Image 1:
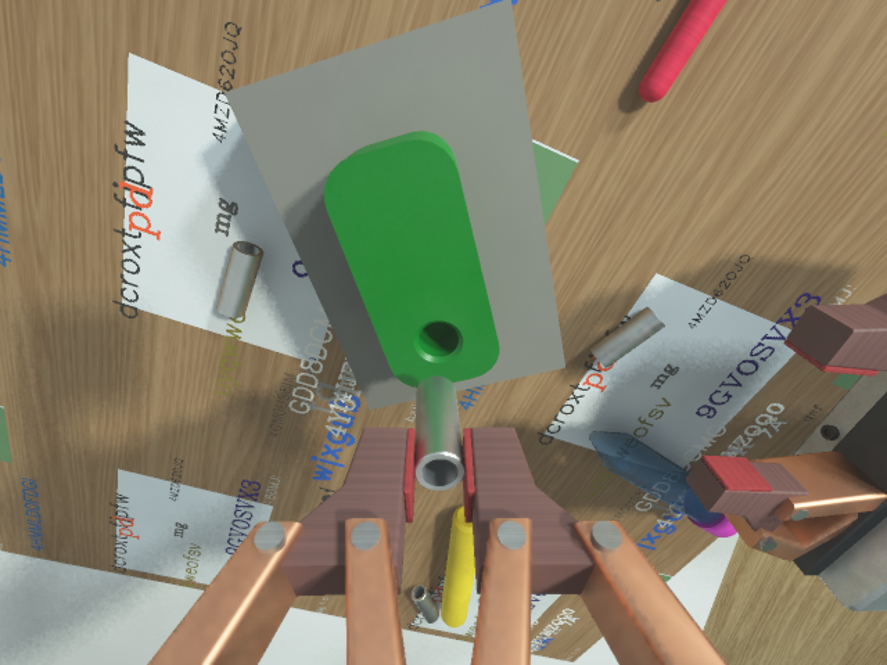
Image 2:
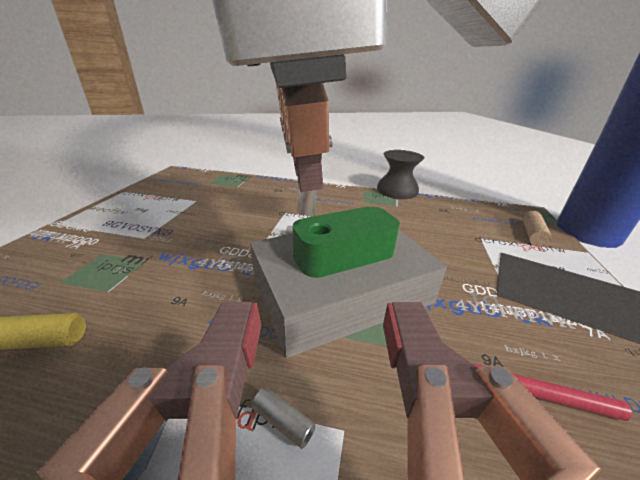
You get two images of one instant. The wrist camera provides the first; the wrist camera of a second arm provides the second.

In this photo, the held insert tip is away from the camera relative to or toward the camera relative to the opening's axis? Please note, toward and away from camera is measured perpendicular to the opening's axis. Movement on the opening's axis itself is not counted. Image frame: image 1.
away

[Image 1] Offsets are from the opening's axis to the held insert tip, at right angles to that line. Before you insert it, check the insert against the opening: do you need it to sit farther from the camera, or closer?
Closer

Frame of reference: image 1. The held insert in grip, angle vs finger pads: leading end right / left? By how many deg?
left, 2.1°

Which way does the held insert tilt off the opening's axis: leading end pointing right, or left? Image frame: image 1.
left

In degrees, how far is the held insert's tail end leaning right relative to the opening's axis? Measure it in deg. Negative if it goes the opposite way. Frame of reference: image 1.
2.0

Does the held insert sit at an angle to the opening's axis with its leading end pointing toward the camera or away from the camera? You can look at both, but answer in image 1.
away

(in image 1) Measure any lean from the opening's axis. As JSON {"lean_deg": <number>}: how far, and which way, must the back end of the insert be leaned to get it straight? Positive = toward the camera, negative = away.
{"lean_deg": -3.3}
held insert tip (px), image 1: [436, 392]
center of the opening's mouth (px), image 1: [438, 342]
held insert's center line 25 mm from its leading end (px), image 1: [439, 463]
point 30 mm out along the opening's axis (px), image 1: [438, 417]
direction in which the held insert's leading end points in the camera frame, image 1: [-0.04, -0.45, 0.89]
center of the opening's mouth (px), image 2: [320, 228]
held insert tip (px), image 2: [305, 211]
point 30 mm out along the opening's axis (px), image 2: [321, 179]
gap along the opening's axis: 11 mm
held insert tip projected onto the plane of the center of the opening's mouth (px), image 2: [305, 228]
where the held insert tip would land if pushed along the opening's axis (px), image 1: [436, 367]
